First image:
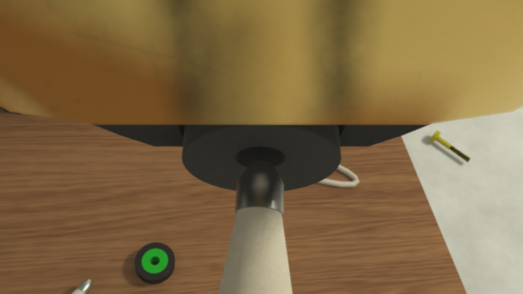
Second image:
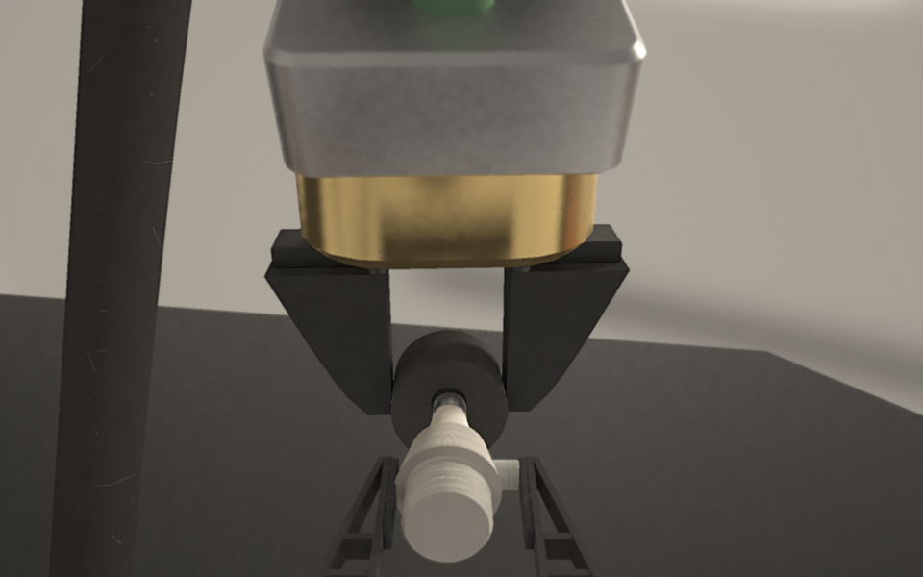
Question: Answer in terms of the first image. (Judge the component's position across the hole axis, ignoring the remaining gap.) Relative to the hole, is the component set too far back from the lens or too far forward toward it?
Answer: Too far forward toward the lens, 2.6 mm.
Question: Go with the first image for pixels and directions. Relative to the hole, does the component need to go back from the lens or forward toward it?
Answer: Back from the lens, 2.6 mm.
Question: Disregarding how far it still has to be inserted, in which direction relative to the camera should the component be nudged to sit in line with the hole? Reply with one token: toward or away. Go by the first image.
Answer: away
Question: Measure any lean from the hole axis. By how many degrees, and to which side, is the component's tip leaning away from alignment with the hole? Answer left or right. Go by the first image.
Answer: 2.4 degrees, right
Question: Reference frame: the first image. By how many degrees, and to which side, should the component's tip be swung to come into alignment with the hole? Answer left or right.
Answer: 2.4 degrees, left
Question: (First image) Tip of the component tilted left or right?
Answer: Right
